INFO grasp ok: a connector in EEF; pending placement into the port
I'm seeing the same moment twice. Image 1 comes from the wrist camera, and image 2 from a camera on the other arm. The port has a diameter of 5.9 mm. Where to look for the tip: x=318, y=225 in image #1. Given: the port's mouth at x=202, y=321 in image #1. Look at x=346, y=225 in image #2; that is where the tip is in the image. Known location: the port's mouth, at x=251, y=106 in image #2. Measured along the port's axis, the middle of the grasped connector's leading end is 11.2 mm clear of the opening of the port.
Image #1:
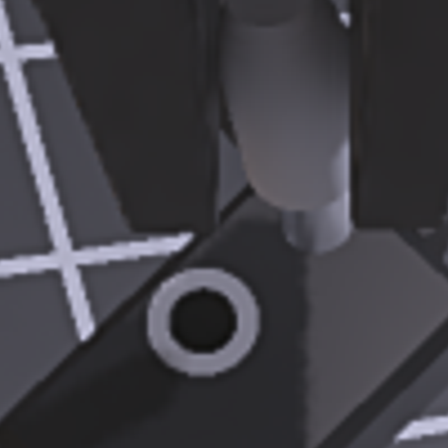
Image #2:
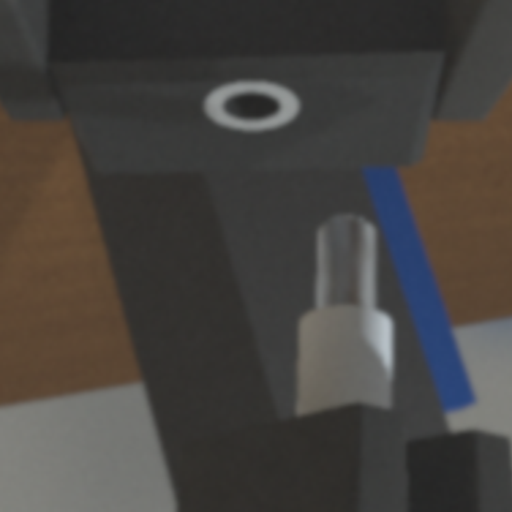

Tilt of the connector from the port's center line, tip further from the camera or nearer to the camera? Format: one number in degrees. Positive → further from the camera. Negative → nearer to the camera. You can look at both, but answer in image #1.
-4
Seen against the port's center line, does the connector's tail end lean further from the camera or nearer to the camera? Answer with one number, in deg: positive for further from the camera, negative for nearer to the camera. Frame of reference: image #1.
4
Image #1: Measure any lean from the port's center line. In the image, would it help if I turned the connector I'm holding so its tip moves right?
No
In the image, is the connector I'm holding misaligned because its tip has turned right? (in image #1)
Yes
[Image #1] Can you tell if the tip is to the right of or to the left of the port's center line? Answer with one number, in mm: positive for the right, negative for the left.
10
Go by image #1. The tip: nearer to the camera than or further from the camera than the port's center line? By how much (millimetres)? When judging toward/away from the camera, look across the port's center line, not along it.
Further, 3 mm
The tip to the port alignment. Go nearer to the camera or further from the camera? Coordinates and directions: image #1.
Nearer
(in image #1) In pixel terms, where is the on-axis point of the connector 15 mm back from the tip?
x=298, y=127
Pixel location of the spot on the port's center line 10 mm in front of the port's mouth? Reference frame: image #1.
x=196, y=276
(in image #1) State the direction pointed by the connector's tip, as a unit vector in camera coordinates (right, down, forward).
[0.15, 0.24, 0.96]
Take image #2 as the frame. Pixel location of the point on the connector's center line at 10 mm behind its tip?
x=345, y=315
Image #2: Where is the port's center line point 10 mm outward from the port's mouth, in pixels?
x=251, y=198
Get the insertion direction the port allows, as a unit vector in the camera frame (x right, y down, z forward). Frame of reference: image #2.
[0.01, -0.96, 0.27]
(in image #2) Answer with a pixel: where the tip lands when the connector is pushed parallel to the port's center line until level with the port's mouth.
x=344, y=124
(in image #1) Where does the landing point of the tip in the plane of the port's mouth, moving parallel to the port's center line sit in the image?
x=316, y=278
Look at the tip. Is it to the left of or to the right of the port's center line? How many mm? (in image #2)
Right, 9 mm
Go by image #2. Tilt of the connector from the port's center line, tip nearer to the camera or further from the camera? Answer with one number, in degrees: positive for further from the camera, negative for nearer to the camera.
7
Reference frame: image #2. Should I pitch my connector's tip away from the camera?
No.
